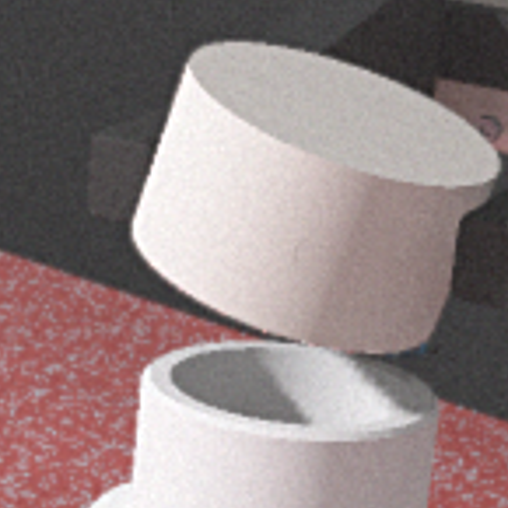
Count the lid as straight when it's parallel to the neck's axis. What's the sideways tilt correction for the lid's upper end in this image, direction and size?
Left, 14°
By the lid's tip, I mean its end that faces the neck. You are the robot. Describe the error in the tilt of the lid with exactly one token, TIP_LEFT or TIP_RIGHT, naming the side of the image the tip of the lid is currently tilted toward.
TIP_LEFT
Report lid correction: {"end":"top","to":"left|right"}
{"end":"top","to":"left"}
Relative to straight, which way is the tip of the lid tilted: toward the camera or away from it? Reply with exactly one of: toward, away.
away
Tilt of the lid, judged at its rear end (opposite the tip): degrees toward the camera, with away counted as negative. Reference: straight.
6°
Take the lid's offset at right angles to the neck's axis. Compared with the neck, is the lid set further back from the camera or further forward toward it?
Further back
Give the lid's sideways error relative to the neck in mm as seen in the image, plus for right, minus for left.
-3 mm
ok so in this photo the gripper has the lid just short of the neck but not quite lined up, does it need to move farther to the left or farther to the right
farther to the right
